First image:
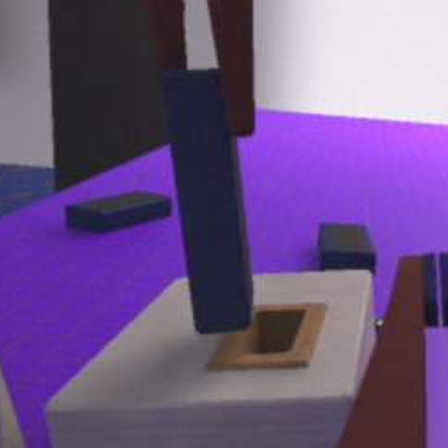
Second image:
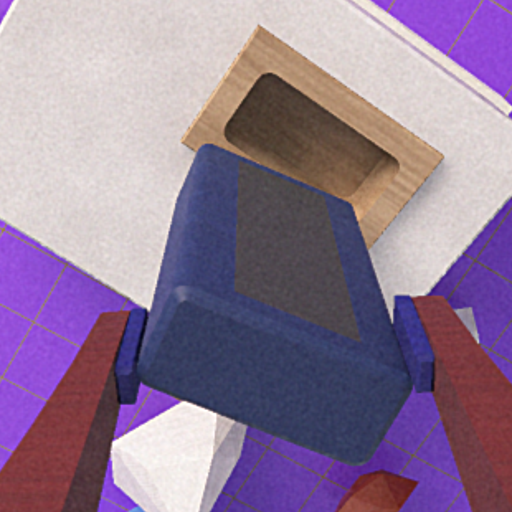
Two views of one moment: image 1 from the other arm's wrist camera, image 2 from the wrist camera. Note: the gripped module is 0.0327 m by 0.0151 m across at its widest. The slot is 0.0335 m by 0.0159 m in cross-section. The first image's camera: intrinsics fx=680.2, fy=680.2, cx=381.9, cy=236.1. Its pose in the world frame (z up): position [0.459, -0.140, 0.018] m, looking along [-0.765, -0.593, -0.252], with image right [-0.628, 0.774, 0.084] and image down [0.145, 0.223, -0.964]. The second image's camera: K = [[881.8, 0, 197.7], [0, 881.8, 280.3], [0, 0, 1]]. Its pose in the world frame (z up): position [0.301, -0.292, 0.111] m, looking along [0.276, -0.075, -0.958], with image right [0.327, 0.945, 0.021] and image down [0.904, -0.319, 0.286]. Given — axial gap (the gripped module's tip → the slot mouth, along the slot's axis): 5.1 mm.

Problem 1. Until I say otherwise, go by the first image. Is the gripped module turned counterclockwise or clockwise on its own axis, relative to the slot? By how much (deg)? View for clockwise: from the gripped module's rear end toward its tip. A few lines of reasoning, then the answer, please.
Across its tip, its midline runs from x=205, y=315 to x=248, y=310
Matched to the slot, that would run from x=206, y=314 to x=247, y=312
So it's rolled about 11° counterclockwise
Final answer: counterclockwise, 11 degrees
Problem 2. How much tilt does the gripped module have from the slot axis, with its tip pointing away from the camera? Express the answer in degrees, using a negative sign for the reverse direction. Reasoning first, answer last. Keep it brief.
If it were straight, the gripped module would be seen about 71° from end-on
It's seen about 70° from end-on
Its rear end leans 71 - 70 = 1° closer to the camera, so its tip points farther from the camera
Final answer: 1
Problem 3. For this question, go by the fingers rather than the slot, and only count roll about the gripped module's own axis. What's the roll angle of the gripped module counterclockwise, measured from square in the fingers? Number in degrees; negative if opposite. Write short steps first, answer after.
Across its tip, its midline runs from x=205, y=315 to x=248, y=310
Square in the fingers, that would run from x=206, y=318 to x=246, y=307
So it's rolled about 27° clockwise
Final answer: -27
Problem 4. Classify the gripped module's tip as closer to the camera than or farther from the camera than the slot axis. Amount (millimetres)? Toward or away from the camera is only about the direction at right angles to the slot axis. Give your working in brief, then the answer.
The first image: tip at x=227, y=313, slot at x=272, y=330
The second image: tip at x=264, y=205, slot at x=311, y=149
Let g be the gap along the axis, d the offset away from the first image's camera, and s the offset to the right in the first image
s ≈ -12.3 mm
In the first image it looks 6.5 mm out along the axis: 0.93 g + 0.36 d + 0.01 s = 6.5
In the second image it looks -11.4 mm across the axis (right is positive): -0.82 d + 0.57 s = -11.4
Solving: g = 5.0 mm, d = 5.4 mm
Final answer: farther, 5.4 mm
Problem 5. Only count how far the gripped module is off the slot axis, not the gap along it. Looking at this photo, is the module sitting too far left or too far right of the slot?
It's sitting too far left.
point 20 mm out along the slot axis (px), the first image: x=265, y=264
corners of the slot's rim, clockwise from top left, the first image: x=257, y=310, x=307, y=308, x=289, y=353, x=230, y=355
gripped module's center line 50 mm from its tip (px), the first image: x=206, y=141
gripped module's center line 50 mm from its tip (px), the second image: x=270, y=316
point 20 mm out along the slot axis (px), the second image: x=318, y=179
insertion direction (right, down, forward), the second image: [0.06, -0.39, 0.92]
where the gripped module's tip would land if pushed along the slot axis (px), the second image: x=264, y=197
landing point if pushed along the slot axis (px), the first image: x=228, y=329
